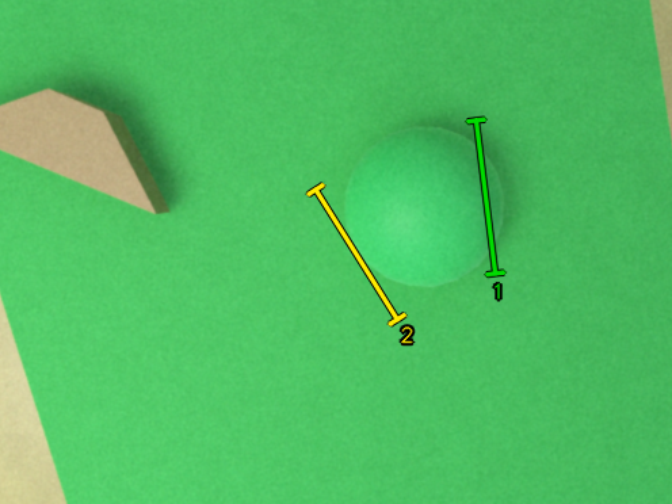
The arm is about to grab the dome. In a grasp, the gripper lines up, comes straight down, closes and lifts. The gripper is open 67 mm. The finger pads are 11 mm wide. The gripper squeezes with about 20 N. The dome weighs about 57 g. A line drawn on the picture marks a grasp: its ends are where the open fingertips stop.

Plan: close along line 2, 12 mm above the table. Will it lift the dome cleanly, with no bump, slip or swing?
No.
